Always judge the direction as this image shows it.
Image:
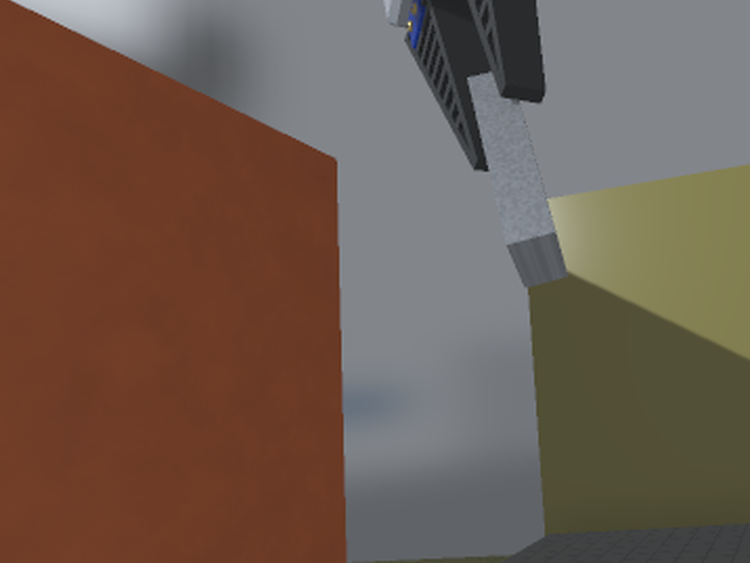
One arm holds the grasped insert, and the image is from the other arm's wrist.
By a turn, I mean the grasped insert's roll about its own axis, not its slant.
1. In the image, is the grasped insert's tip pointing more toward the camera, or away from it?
toward
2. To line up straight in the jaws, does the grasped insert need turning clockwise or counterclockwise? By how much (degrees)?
clockwise, 30°
